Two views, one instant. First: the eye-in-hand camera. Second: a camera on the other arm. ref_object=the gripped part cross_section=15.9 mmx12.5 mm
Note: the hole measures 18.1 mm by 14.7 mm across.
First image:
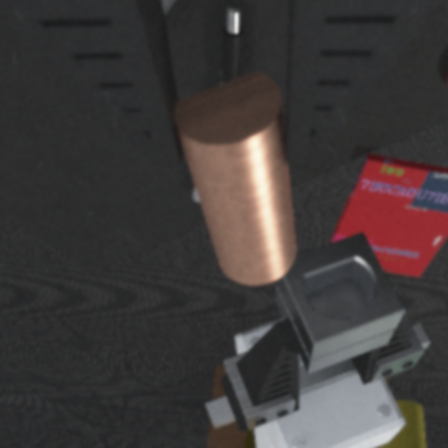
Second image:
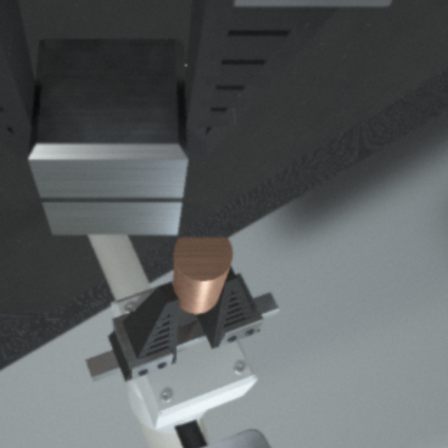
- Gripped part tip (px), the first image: (256, 252)
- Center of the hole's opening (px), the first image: (339, 285)
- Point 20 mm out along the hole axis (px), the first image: (350, 241)
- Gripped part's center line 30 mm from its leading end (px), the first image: (232, 129)
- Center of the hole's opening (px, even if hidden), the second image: (115, 183)
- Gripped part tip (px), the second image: (203, 253)
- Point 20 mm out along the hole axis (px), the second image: (119, 234)
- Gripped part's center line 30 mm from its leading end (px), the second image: (196, 287)
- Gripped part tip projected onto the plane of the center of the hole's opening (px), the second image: (221, 183)
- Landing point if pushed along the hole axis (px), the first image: (259, 314)
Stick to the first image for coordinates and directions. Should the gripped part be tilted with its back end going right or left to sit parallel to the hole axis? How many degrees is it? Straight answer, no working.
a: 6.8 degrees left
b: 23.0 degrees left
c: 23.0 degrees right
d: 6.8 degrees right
d
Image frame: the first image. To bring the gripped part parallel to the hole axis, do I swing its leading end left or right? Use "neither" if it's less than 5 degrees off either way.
Left
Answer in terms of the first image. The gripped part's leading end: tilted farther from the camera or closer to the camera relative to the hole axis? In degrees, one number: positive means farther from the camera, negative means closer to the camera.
-5.0
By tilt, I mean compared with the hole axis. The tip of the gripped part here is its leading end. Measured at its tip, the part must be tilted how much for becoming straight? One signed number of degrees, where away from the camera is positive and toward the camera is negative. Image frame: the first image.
+5.0°
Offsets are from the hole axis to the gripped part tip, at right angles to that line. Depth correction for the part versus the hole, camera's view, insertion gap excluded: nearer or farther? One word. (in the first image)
farther
